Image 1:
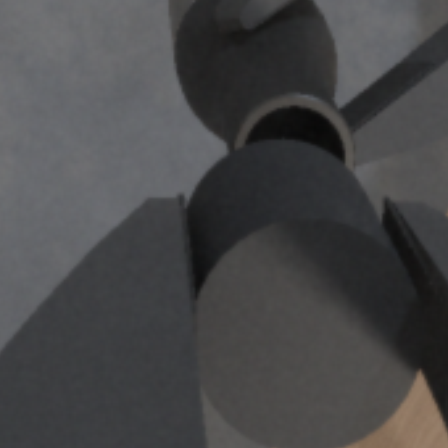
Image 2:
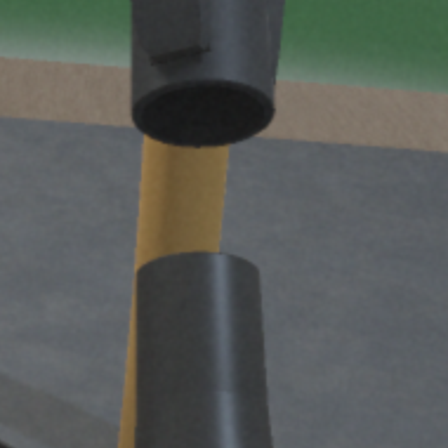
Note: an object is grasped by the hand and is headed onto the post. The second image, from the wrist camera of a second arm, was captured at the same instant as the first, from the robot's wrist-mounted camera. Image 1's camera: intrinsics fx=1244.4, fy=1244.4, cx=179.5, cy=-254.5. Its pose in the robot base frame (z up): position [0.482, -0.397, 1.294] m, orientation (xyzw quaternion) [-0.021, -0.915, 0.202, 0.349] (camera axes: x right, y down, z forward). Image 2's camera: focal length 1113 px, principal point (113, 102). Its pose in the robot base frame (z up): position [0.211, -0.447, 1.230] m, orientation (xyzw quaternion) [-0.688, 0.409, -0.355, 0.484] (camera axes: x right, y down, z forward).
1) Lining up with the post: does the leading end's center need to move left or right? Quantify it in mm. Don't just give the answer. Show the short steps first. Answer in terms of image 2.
Leading end at (203, 116), post at (197, 273)
Gap along the axis ≈ 28.1 mm
Pushed straight on, it lands at (209, 285)
Its miss has a component of 12.2 px right
Scale that way ≈ 6.93 px/mm
Offset = 12.2 / 6.93 = 1.8 mm
Final answer: Left, 1.8 mm
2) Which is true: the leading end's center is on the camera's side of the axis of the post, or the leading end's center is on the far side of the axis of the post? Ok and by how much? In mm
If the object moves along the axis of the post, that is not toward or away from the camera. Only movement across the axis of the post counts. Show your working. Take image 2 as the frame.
Image 2: leading end at (203, 116), post at (197, 273)
Image 1: leading end at (278, 235), post at (293, 157)
Let g be the gap along the axis, d the offset away from image 2's camera, and s the offset to the right in image 2
s ≈ 1.8 mm
In image 2 it looks 24.6 mm out along the axis: 0.94 g - 0.35 d = 24.6
In image 1 it looks -5.0 mm across the axis (right is positive): -1.0 d + 0.02 s = -5.0
Solving: g = 28.0 mm, d = 5.0 mm
Final answer: Far side, 5.0 mm
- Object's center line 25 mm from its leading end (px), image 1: (307, 333)
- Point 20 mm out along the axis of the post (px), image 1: (313, 209)
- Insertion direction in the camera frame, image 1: [-0.03, 0.01, 1.00]
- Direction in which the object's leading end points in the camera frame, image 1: [-0.03, 0.01, 1.00]
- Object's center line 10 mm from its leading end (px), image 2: (200, 62)
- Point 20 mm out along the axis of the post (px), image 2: (192, 148)
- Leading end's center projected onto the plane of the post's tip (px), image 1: (256, 158)
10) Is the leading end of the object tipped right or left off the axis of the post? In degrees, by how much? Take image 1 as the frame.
0°
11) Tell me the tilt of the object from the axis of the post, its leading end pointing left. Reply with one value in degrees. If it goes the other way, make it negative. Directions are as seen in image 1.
0
